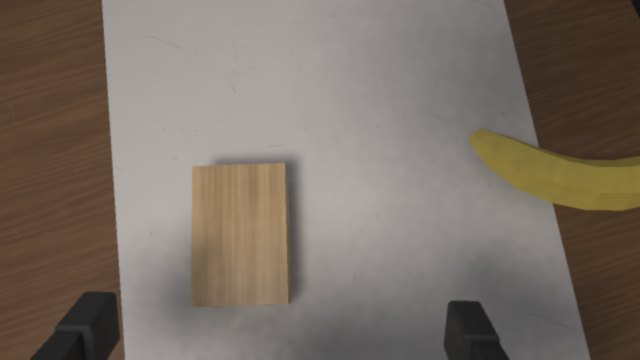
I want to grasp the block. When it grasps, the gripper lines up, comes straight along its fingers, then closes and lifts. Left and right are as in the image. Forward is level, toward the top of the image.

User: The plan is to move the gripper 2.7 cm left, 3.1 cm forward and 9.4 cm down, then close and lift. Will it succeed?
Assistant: No

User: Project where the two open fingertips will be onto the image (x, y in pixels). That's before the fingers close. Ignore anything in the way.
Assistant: (134, 248) and (344, 253)
